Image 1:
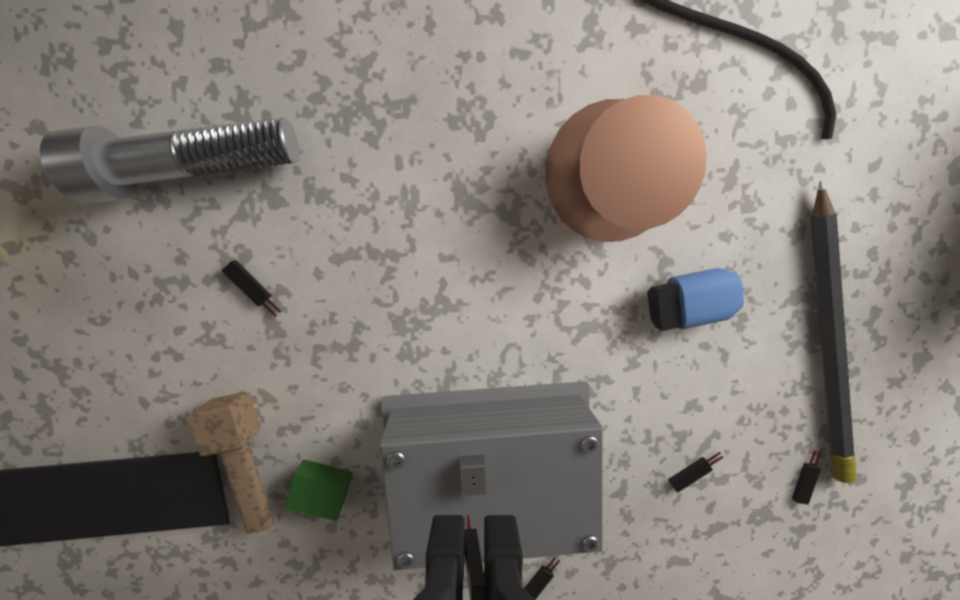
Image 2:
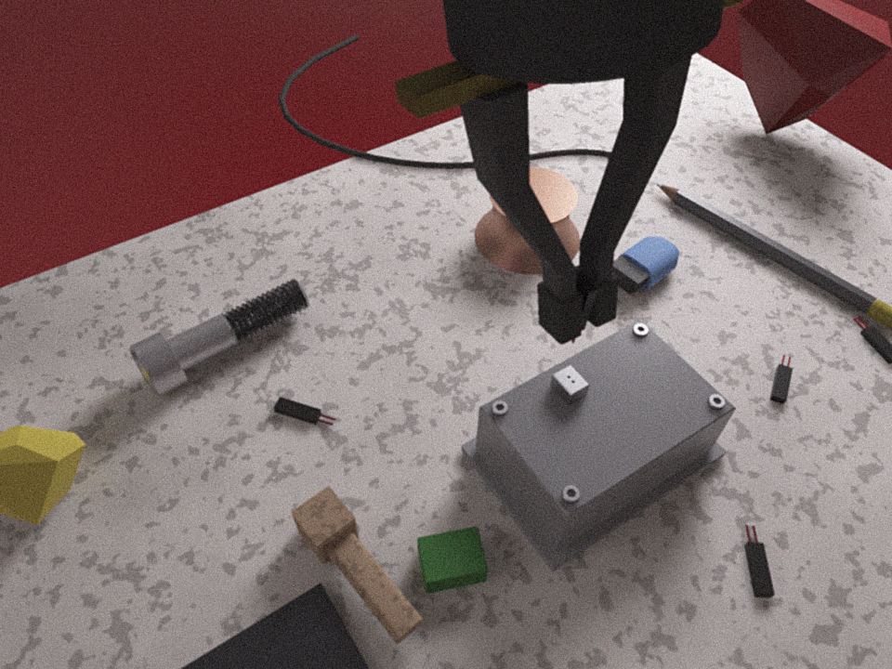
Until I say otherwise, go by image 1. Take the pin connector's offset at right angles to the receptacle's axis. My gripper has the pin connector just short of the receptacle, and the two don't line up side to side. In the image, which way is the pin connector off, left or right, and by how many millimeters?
Left, 2.6 mm
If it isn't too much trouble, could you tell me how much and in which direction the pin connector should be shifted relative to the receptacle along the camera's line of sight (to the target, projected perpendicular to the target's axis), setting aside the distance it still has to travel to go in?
2.3 mm away from the camera
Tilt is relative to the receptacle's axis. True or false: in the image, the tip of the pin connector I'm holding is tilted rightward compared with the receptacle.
False
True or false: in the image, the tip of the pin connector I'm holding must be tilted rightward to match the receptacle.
True
